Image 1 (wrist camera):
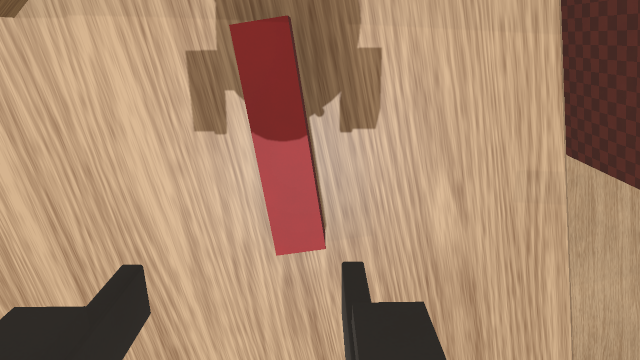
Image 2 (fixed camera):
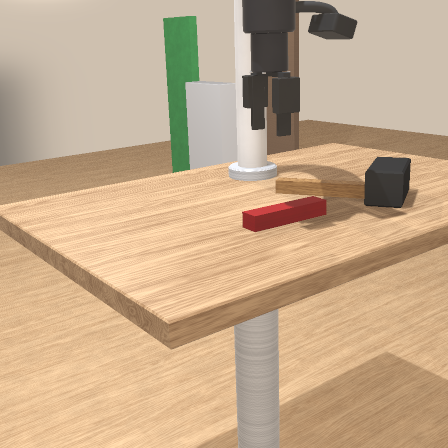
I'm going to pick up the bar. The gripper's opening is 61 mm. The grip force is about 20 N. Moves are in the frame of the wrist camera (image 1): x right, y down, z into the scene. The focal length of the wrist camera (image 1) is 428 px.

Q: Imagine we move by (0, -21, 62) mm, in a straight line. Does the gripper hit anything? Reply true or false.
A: false

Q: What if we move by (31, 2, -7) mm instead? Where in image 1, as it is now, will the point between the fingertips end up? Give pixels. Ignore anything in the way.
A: (345, 299)

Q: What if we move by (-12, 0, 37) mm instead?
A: (230, 264)
